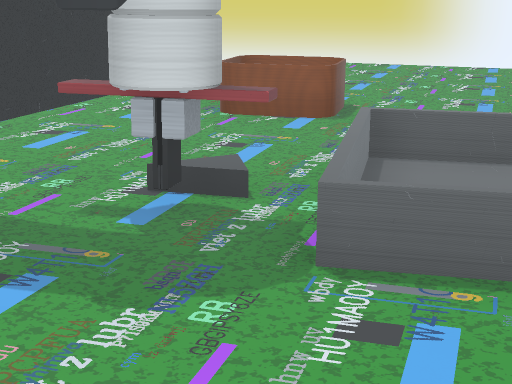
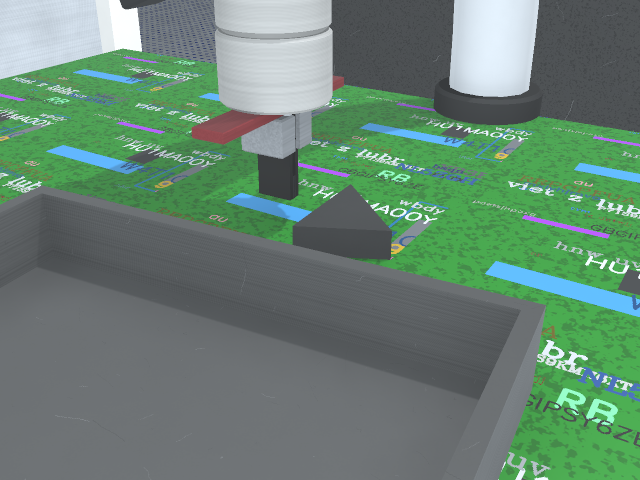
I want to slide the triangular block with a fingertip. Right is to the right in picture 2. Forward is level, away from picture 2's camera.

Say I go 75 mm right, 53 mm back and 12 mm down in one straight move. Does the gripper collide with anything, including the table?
Yes
